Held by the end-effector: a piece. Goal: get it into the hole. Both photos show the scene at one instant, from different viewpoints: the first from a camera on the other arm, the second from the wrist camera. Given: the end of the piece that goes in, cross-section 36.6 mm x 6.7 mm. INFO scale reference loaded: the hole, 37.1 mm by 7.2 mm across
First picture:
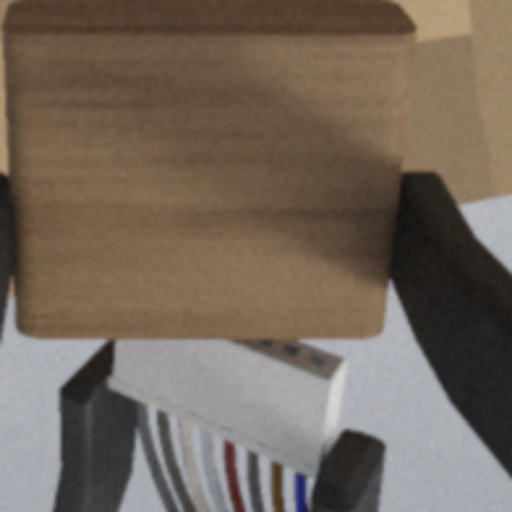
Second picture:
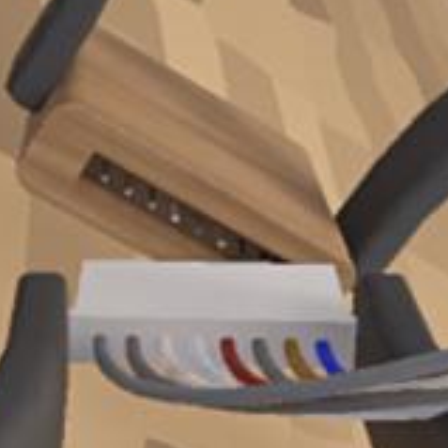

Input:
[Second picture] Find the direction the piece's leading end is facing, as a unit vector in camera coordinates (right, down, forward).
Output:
[0.03, -0.33, 0.94]
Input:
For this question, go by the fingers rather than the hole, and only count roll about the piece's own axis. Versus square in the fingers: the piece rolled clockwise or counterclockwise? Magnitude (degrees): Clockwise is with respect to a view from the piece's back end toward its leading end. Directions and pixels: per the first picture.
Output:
0°
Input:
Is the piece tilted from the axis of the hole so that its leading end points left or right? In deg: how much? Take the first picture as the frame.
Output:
Right, 3°
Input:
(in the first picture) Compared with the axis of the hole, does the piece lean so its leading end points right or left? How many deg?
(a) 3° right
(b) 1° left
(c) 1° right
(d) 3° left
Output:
a
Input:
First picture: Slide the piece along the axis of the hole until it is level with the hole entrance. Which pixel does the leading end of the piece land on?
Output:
[230, 293]
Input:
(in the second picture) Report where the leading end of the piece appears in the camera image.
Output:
[207, 282]
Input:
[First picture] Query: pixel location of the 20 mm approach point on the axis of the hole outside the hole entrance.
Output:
[194, 412]
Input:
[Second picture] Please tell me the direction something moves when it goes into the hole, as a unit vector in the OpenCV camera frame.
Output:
[-0.02, -0.37, 0.93]
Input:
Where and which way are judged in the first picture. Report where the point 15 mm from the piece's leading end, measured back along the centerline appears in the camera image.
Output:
[220, 404]
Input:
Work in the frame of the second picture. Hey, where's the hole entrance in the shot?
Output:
[187, 229]
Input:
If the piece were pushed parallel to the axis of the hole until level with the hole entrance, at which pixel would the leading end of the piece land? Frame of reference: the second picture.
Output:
[205, 262]
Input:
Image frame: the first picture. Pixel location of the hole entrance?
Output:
[197, 306]
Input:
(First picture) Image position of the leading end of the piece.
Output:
[229, 326]
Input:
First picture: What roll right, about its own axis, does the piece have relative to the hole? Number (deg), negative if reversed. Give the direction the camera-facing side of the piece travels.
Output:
-31
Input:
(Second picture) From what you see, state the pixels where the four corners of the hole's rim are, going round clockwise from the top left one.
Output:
[94, 150], [301, 268], [275, 303], [69, 188]
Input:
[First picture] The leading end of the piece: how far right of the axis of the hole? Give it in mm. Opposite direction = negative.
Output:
5.0
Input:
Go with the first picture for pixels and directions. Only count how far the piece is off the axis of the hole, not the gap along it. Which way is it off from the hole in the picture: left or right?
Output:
Right
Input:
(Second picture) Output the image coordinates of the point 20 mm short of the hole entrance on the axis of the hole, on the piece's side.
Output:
[195, 294]
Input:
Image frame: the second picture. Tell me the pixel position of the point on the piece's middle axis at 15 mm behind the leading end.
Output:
[210, 331]
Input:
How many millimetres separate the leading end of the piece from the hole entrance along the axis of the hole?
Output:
6.2 mm
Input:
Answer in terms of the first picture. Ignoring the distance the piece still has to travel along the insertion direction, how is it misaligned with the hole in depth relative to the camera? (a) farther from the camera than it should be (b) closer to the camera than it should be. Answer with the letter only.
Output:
a
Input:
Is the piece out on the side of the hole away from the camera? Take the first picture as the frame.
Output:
Yes
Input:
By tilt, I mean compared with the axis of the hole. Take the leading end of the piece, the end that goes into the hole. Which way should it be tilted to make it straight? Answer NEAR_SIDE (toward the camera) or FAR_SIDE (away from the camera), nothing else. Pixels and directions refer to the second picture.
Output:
NEAR_SIDE
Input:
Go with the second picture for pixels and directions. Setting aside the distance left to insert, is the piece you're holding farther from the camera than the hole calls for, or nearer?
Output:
Farther
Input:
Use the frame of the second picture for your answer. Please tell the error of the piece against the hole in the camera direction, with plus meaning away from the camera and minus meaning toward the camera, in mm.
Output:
+6.1 mm
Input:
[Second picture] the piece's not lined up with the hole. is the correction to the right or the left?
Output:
to the left
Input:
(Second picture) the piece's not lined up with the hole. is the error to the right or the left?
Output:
to the right
